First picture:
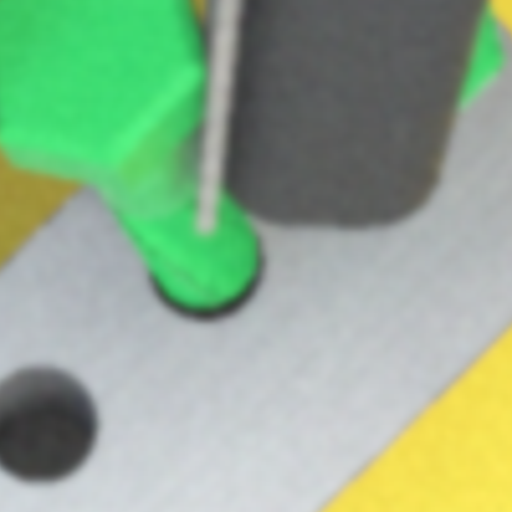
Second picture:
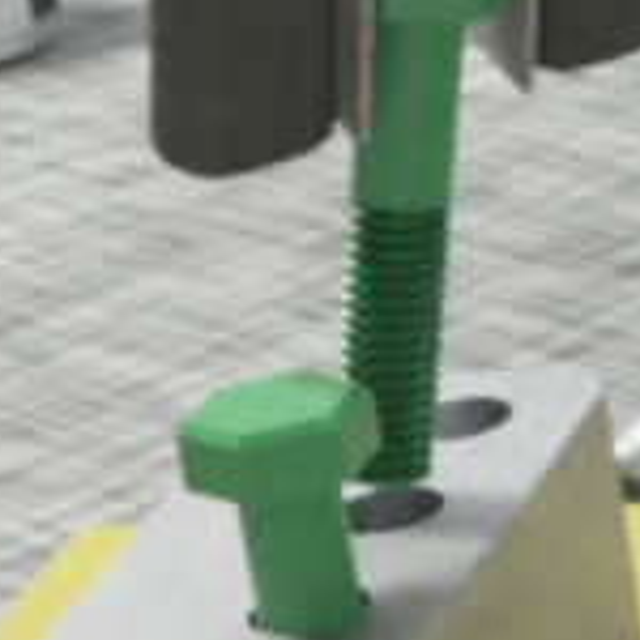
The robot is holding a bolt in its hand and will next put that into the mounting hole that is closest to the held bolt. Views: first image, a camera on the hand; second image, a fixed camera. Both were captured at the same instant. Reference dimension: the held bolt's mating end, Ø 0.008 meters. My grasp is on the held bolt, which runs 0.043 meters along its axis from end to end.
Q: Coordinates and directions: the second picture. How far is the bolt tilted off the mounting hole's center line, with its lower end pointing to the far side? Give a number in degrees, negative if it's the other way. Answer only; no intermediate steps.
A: -1
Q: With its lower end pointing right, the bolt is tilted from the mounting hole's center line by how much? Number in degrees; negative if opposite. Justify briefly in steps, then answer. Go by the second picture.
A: Lower end at x=381, y=472
30 mm back along its center line: x=408, y=93
If it were straight, that would be at x=315, y=102
The difference has a component of 93.0 px right
At about 13.61 px/mm, that's 93.0 / 13.61 = 6.8 mm
Its rear end leans asin(6.8 / 30) = 13° that way, so its lower end points left
Answer: -13
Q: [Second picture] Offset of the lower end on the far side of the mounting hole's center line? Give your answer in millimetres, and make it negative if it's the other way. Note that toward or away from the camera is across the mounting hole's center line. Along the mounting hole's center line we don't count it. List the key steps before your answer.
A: The second picture: lower end at x=381, y=472, mounting hole at x=386, y=510
The first picture: lower end at x=206, y=255, mounting hole at x=205, y=262
Let g be the gap along the axis, d the offset away from the second picture's camera, and s the offset to the right in the second picture
s ≈ 0.1 mm
In the second picture it looks 2.9 mm out along the axis: 0.93 g + 0.37 d = 2.9
In the first picture it looks 0.5 mm out along the axis: 0.21 g - 0.97 d + 0.15 s = 0.5
Solving: g = 3.1 mm, d = 0.2 mm
Answer: 0.2
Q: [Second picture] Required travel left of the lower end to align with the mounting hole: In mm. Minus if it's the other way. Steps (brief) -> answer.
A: Lower end at x=381, y=472, mounting hole at x=386, y=510
Gap along the axis ≈ 3.0 mm
Pushed straight in, it lands at x=387, y=509
Its miss has a component of 1.0 px right
Scale that way ≈ 13.35 px/mm
Offset = 1.0 / 13.35 = 0.1 mm
Answer: 0.1
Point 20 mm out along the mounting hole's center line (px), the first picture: x=222, y=198
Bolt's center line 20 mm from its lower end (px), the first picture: x=156, y=169
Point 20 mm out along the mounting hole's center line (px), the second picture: x=343, y=266
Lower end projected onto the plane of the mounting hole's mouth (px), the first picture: x=204, y=263
